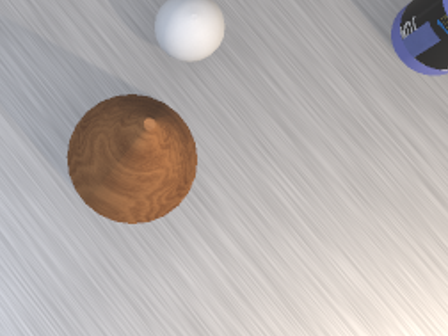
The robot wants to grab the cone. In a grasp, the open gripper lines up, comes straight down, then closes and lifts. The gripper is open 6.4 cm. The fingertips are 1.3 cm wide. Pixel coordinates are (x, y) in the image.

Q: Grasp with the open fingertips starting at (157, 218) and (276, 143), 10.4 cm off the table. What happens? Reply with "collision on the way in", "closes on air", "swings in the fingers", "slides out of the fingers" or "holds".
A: closes on air
